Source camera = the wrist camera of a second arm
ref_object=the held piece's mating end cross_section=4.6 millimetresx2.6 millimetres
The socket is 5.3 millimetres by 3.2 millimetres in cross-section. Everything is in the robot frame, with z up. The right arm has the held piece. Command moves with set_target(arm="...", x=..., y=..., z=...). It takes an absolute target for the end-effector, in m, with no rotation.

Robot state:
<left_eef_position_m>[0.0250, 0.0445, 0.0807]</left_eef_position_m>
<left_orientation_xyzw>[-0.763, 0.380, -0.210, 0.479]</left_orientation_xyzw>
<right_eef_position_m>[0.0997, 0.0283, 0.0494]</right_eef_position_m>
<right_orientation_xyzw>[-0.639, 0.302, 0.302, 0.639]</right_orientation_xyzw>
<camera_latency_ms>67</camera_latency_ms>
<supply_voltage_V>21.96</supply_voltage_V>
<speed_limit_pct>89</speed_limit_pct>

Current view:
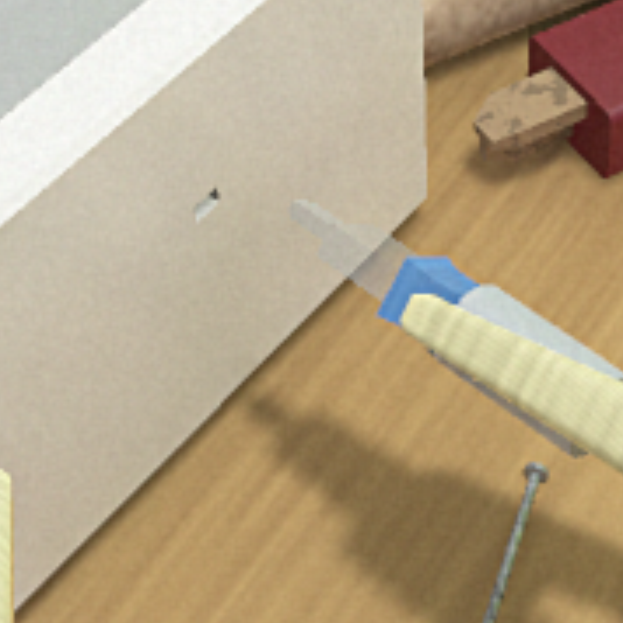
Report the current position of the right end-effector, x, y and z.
[0.0997, 0.0283, 0.0494]
